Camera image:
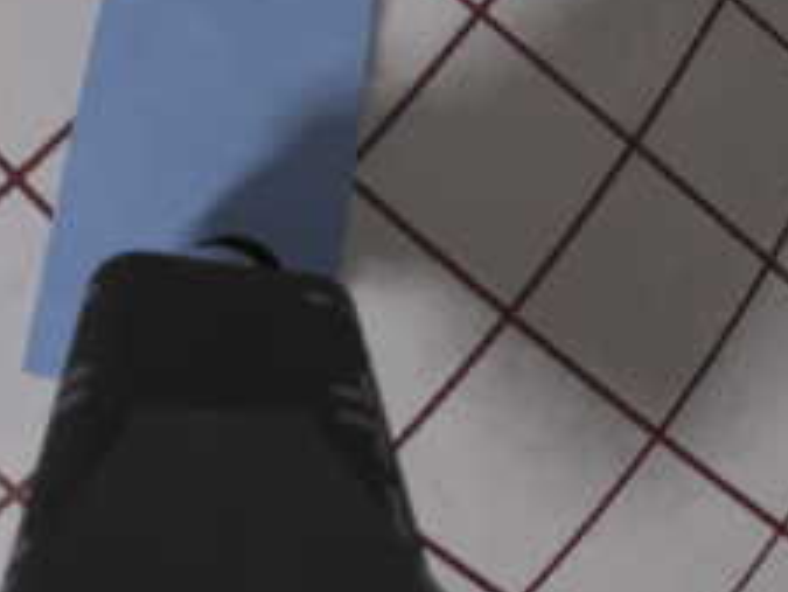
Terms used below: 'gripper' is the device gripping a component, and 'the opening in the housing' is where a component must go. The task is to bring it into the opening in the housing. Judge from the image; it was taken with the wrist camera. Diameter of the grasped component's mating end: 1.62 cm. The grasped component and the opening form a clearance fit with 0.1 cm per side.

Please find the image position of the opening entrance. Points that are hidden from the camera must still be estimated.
(230, 290)
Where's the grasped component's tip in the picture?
(213, 290)
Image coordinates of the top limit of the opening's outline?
(230, 234)
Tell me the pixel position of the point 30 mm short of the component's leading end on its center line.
(212, 404)
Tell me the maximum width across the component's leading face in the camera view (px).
101 px
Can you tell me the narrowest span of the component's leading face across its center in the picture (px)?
83 px
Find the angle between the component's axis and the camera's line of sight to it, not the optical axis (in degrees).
30°
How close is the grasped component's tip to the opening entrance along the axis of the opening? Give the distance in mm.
Unclear from nearly end-on: probably 2 to 18 mm. A look from the side would settle it.
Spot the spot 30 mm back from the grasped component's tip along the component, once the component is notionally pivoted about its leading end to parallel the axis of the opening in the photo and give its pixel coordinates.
(220, 294)
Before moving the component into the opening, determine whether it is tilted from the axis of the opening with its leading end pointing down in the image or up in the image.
up
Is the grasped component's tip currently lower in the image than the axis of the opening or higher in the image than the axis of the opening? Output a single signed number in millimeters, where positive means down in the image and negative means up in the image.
0
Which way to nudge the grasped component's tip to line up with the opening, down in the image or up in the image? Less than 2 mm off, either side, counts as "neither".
neither
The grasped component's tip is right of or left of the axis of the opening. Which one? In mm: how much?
left, 3 mm
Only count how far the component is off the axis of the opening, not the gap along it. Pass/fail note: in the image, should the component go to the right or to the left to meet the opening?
To the right
